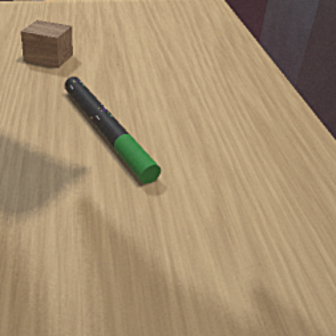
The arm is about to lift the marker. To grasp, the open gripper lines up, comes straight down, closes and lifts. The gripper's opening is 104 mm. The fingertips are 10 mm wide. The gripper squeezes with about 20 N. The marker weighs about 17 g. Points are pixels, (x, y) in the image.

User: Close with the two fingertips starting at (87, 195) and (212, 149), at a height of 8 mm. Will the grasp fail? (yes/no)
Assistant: no
